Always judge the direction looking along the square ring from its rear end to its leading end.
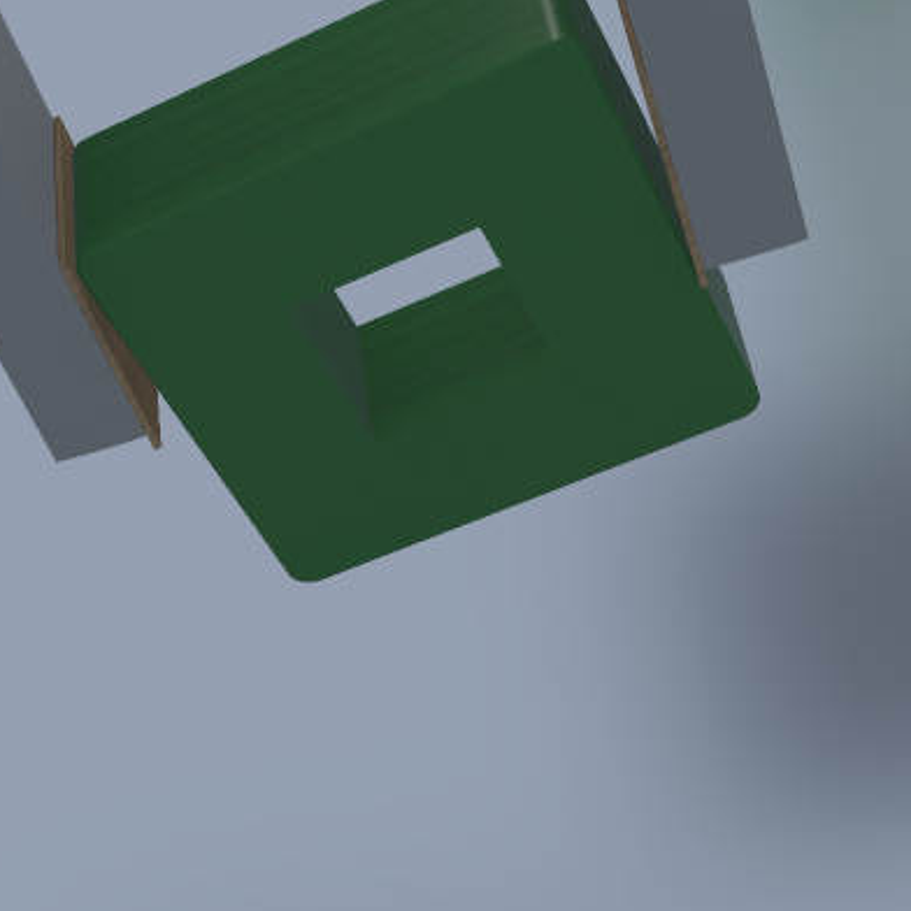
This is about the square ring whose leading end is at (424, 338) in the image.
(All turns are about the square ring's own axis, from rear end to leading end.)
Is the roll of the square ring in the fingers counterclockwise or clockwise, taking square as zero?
clockwise
